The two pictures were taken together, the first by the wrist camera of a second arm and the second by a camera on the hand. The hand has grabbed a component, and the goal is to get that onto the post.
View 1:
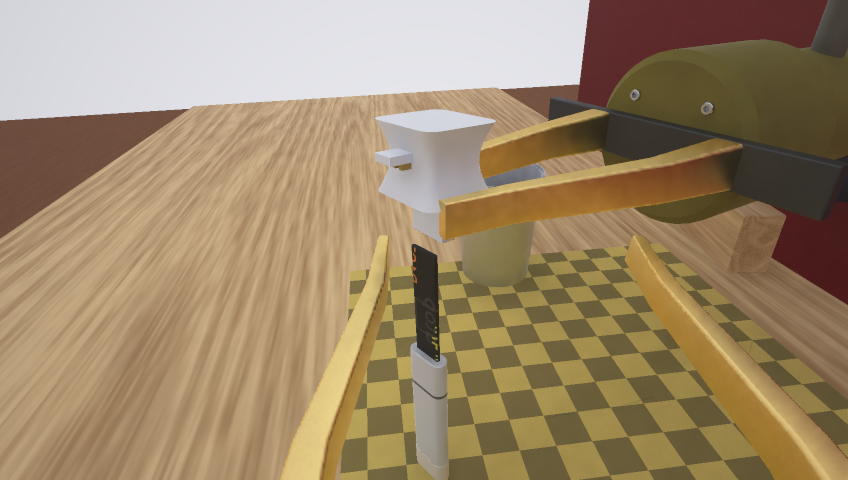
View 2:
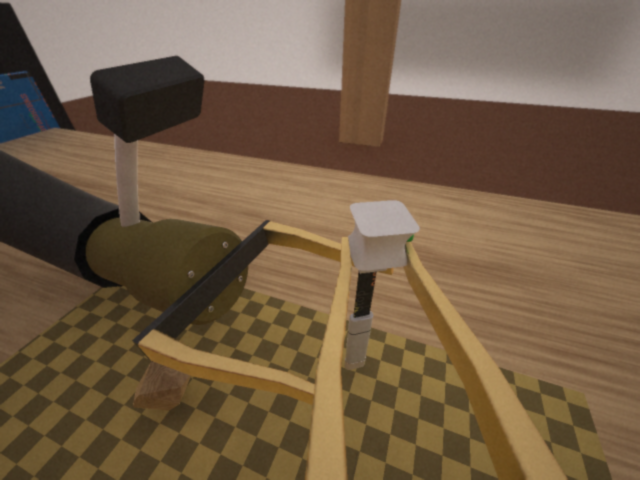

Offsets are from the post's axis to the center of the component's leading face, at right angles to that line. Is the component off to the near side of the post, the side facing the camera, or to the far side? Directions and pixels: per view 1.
far

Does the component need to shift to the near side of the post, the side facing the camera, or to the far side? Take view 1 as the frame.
near

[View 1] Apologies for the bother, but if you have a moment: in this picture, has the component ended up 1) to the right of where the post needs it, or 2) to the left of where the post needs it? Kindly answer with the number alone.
1

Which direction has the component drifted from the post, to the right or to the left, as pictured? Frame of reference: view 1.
It has drifted to the right.

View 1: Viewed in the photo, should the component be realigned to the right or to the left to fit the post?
Left

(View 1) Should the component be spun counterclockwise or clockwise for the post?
Counterclockwise

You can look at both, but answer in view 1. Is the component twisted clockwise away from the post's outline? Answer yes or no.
Yes

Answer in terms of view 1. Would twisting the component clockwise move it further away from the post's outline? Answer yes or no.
Yes

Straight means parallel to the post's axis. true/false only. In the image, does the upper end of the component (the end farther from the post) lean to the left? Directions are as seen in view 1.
false

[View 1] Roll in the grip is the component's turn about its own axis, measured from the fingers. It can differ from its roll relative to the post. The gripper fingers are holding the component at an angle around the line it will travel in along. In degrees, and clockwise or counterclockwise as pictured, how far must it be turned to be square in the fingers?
10 degrees, clockwise

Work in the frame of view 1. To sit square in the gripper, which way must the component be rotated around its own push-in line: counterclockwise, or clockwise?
It must be rotated clockwise, by 10 degrees.

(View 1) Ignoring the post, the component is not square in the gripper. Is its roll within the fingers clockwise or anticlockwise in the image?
Anticlockwise

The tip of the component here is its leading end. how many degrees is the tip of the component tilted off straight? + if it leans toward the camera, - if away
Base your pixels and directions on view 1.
+3°

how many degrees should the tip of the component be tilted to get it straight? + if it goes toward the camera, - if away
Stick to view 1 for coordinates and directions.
-3°
